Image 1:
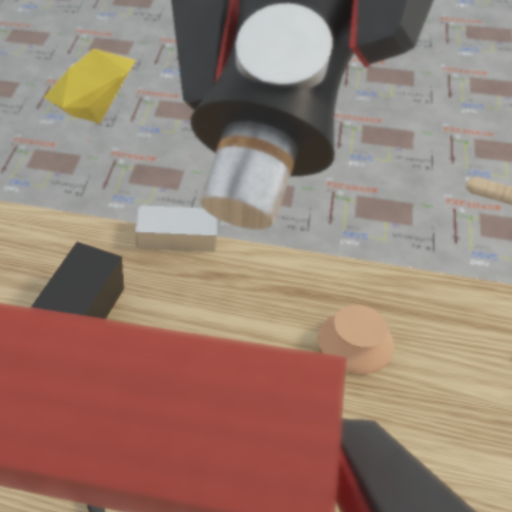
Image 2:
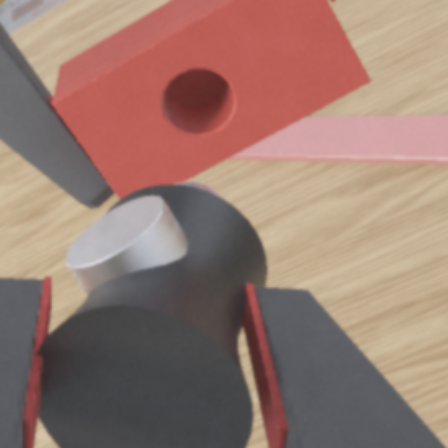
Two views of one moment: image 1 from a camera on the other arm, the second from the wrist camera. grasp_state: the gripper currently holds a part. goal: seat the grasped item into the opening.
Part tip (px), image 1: (236, 213)
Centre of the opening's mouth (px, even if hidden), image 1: (165, 360)
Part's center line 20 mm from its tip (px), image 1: (280, 81)
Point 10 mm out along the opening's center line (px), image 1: (179, 280)
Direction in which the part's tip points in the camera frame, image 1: [-0.34, 0.91, -0.25]
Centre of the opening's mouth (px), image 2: (198, 102)
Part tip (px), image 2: (191, 216)
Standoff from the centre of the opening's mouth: 21.9 mm
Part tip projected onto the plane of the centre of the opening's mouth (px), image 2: (179, 138)
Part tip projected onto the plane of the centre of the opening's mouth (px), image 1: (211, 377)
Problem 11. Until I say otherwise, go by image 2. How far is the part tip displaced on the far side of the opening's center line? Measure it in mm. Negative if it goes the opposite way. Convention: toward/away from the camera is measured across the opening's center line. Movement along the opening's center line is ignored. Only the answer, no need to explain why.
5.2
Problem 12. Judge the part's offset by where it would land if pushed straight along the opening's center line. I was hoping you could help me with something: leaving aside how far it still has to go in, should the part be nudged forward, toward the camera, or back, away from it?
forward
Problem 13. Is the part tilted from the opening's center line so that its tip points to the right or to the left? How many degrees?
12° right
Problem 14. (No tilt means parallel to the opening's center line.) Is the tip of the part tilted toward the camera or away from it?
away
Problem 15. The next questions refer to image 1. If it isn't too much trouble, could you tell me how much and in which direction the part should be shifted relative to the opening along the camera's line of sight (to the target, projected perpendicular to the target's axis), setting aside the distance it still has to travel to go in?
3.2 mm toward the camera
